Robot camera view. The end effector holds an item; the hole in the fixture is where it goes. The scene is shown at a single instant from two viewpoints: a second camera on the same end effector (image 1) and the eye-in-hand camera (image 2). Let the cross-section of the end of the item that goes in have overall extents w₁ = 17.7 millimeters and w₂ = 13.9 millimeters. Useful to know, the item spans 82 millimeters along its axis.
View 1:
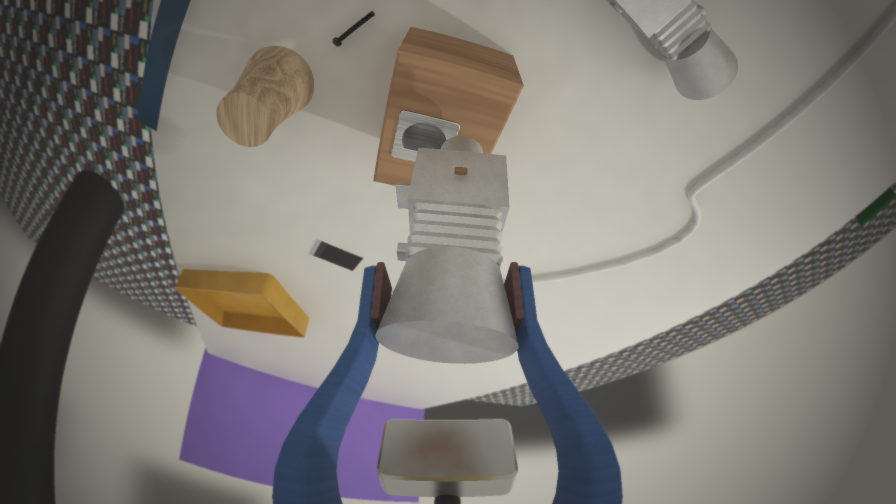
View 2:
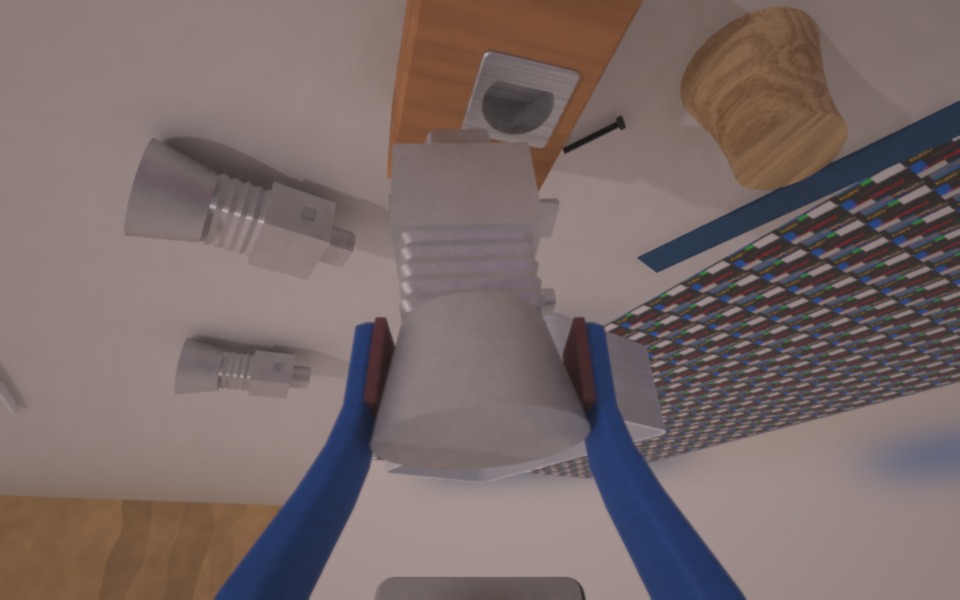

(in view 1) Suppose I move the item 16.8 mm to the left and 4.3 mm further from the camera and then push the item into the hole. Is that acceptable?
Not yet. Swing the item's rear end 3 degrees nearer to the camera, pivoting on its tip. Turn it 13 degrees clockwise, as seen from its rear end. Then make that move, and guide it straight in.
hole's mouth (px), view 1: (423, 141)
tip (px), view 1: (461, 151)
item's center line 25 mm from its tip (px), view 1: (458, 194)
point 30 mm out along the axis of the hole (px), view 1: (416, 185)
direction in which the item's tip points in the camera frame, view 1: [0.08, -0.83, 0.55]
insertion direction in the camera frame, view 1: [0.04, -0.81, 0.59]
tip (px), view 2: (458, 143)
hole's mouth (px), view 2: (517, 105)
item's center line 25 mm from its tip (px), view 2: (463, 211)
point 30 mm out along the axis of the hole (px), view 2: (527, 185)
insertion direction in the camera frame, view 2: [-0.04, -0.86, 0.50]
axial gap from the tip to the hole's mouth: 11.2 mm
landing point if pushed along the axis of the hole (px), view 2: (457, 116)
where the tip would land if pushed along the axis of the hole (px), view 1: (462, 136)
